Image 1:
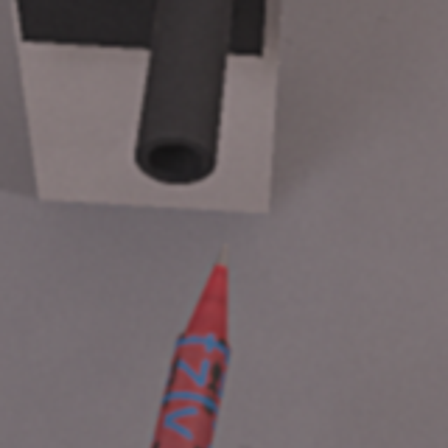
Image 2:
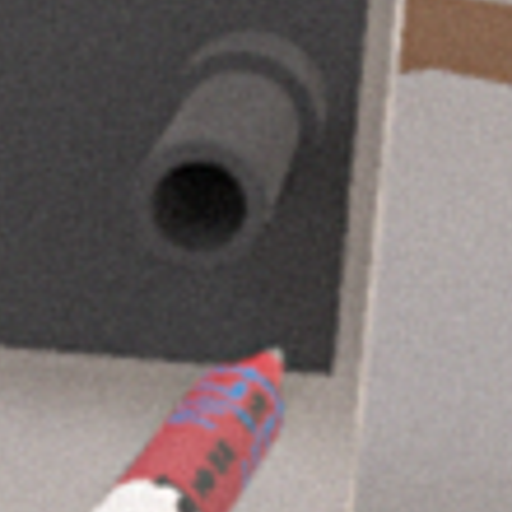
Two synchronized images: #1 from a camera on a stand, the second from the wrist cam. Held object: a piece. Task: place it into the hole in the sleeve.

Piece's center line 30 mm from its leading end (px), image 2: (200,460)
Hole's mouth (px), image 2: (198,206)
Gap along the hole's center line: 6.9 mm
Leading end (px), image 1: (226,245)

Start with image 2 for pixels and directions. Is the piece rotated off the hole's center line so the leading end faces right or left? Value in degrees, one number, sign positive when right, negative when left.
6
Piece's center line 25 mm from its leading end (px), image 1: (192,394)

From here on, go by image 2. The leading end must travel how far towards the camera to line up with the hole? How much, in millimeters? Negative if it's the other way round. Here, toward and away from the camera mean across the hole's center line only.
8.2

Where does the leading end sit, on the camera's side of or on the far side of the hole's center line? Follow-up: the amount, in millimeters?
Far side, 8.2 mm
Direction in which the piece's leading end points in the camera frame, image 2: [0.36, -0.33, 0.87]
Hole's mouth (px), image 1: (175,161)

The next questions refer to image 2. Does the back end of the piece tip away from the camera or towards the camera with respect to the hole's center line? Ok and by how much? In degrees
Away, 2 deg

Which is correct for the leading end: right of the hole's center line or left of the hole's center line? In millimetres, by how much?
Right, 11.1 mm

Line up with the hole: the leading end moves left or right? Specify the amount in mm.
Left, 11.1 mm
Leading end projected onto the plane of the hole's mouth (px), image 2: (282,332)
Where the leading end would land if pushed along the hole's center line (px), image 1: (229,208)
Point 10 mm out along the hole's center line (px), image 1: (168,216)
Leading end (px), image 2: (276,353)
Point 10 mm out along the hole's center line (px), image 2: (185,232)

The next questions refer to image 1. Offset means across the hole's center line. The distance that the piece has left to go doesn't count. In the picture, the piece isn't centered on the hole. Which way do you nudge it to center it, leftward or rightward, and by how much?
Leftward, 9.0 mm

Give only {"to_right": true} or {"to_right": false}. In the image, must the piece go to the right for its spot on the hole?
{"to_right": false}
